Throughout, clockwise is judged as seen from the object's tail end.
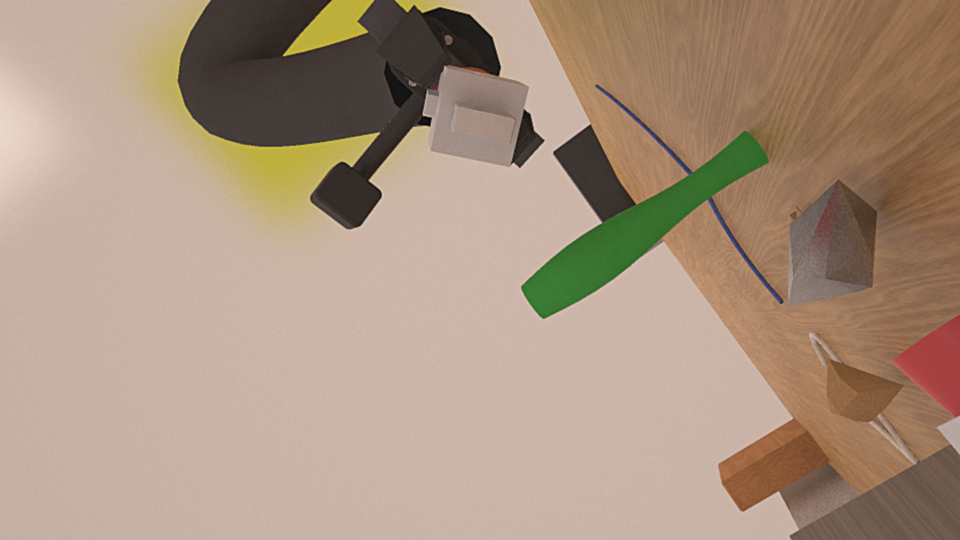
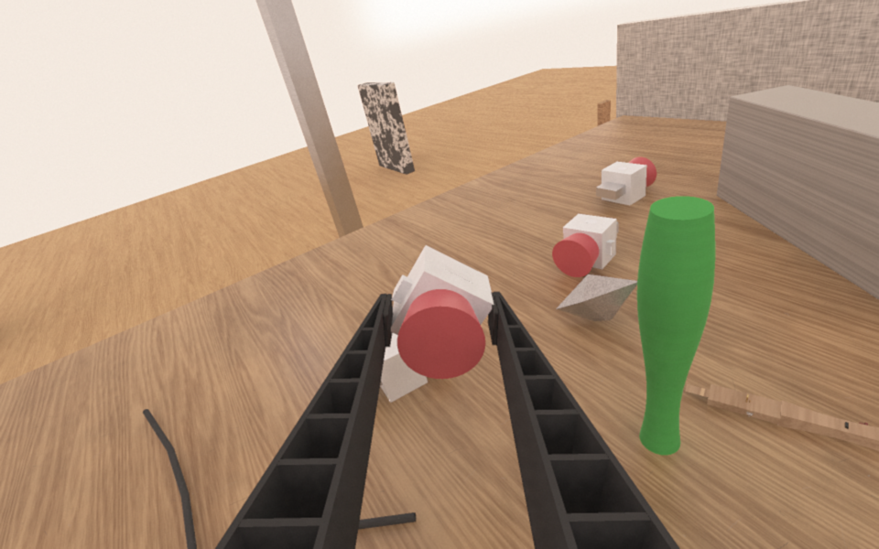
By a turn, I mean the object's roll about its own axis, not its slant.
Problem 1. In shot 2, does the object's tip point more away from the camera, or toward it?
Away
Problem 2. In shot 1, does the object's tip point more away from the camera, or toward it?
Toward
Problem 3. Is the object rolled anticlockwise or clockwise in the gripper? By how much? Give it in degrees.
Clockwise, 29.5°
